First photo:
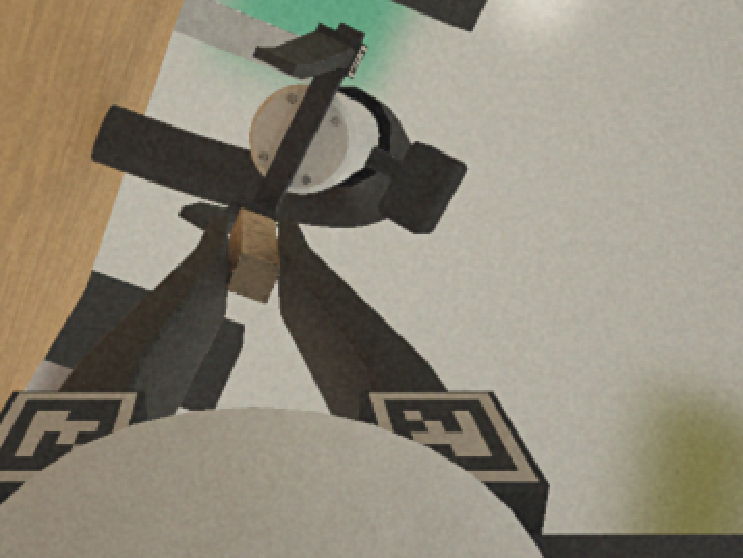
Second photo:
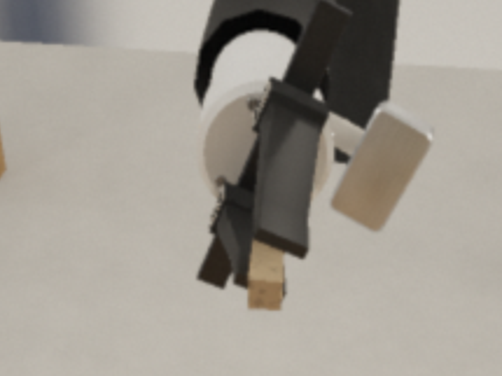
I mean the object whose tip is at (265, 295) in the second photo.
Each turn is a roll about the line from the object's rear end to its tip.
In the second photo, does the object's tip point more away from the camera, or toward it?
toward
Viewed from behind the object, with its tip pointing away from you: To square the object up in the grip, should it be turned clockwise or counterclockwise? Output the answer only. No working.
counterclockwise
